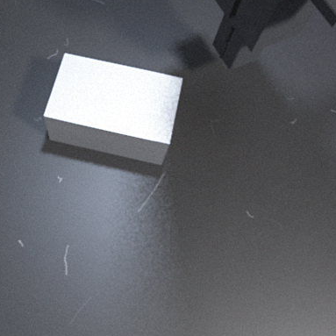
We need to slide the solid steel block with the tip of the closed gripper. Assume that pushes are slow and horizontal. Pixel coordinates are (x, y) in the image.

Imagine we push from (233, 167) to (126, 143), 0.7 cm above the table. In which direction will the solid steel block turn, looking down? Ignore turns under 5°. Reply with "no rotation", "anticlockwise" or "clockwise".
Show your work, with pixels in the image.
In the image, it goes mostly left.
The center of mass is at (113, 110). Projected to the push's height, it's at (113, 116).
The push's line passes below the center of mass.
Pushing left, below the center of mass, turns it clockwise.
Answer: clockwise
